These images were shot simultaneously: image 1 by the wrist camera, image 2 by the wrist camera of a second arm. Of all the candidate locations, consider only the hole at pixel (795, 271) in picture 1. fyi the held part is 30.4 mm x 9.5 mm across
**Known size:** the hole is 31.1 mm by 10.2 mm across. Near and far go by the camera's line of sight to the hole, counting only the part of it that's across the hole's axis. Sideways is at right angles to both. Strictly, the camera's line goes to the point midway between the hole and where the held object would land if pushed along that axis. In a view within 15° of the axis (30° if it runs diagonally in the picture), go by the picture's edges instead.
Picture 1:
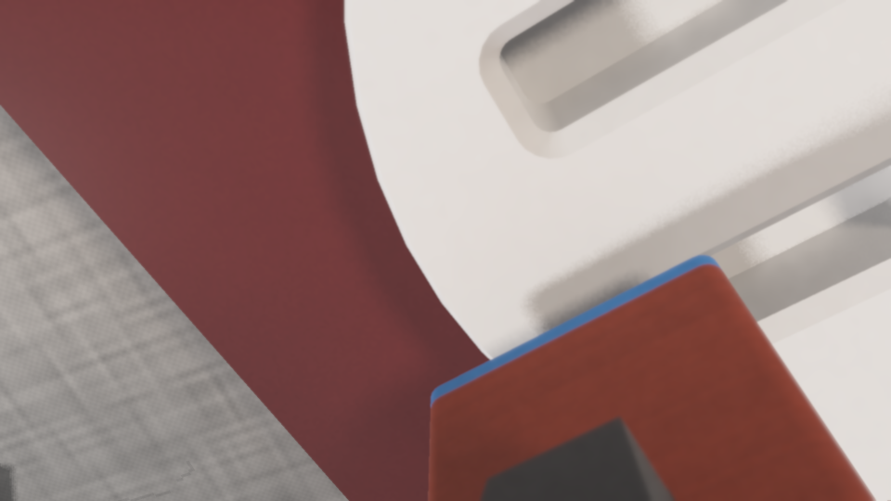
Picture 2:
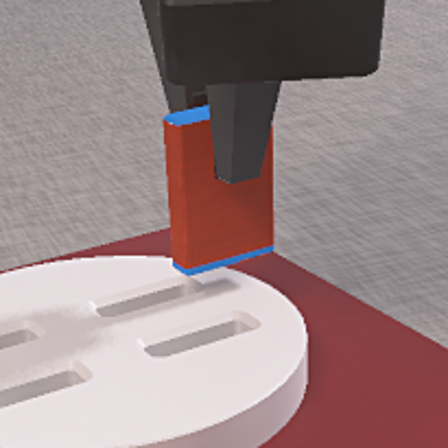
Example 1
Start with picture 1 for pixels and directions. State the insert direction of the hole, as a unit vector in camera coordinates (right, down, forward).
[0.00, -0.44, 0.90]
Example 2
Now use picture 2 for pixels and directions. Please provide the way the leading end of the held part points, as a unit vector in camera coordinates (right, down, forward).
[0.06, 0.82, 0.57]
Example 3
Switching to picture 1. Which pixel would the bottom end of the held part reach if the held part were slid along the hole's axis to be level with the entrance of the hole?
(571, 313)
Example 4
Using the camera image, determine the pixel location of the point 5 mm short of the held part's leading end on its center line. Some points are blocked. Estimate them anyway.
(590, 385)
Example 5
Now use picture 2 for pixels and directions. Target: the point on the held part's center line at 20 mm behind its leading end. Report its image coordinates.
(221, 193)
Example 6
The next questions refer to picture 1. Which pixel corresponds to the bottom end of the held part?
(582, 355)
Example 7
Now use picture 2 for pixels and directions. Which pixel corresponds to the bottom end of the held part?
(223, 260)
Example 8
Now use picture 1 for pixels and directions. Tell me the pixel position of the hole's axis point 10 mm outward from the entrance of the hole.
(837, 322)
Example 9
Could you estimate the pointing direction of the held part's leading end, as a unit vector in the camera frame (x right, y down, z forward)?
[0.00, -0.44, 0.90]
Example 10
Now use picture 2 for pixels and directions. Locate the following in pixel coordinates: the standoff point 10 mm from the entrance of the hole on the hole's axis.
(144, 263)
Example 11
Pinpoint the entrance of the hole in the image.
(146, 295)
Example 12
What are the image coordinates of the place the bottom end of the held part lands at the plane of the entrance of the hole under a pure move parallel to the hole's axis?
(224, 285)
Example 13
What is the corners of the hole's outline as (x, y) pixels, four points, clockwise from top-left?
(91, 303), (184, 277), (201, 288), (107, 315)
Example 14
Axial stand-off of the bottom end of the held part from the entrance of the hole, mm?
8.0 mm
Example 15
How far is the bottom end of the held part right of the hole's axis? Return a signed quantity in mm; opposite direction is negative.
23.2
